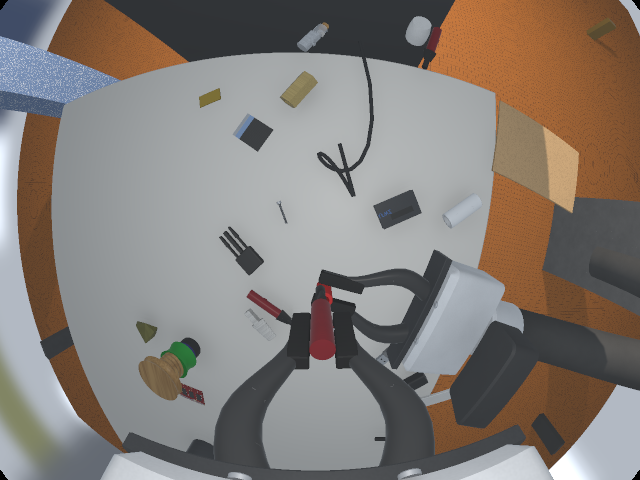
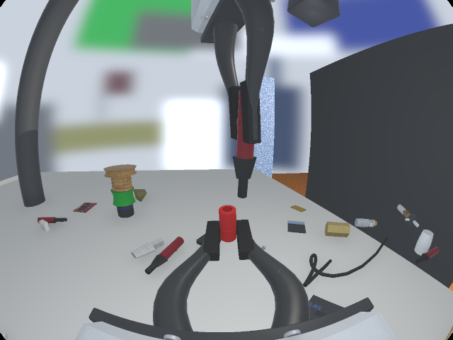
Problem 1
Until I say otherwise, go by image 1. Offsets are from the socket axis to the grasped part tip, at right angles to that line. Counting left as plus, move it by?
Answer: -3 mm
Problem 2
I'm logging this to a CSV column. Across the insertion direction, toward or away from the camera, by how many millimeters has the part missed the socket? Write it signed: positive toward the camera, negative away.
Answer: 11
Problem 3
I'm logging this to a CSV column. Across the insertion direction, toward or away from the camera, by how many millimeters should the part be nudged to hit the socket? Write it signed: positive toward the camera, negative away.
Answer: -11
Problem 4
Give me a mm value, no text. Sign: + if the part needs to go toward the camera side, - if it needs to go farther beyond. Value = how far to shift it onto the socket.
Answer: -11
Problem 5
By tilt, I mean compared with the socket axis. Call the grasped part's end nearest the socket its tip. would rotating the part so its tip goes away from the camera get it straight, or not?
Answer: no
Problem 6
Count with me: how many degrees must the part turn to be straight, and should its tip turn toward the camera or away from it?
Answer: 4 degrees, toward the camera.
